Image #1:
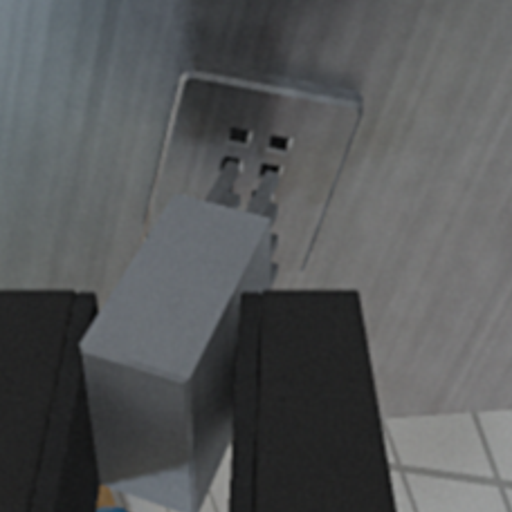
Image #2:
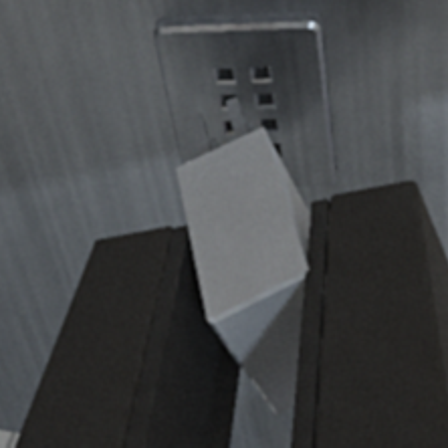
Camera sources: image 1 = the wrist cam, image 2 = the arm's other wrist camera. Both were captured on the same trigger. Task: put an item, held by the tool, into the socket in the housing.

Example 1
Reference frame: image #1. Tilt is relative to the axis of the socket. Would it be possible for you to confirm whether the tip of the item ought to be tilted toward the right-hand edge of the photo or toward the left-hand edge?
It ought to be tilted toward the left-hand edge.
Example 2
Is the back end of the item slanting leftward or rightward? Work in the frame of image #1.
It slants leftward.
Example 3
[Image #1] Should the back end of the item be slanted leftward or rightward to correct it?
It should be slanted rightward.
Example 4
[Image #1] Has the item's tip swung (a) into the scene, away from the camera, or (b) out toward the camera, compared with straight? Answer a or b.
a
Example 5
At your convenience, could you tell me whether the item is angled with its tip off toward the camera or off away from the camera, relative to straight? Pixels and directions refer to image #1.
Away
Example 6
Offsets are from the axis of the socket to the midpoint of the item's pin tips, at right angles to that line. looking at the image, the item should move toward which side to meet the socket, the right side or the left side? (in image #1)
the left side
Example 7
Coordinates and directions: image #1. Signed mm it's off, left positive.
-0.9 mm
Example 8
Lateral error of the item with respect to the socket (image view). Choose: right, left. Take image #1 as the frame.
Right
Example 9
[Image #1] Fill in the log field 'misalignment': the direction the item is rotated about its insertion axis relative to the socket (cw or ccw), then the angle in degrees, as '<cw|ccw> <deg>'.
ccw 14
